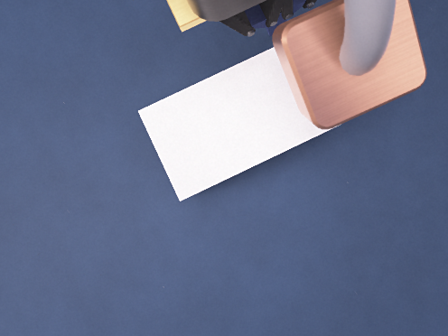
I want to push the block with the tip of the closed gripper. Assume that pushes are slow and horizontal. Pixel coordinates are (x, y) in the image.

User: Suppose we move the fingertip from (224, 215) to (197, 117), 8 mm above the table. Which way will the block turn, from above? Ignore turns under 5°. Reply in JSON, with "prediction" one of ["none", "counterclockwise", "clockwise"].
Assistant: {"prediction": "clockwise"}
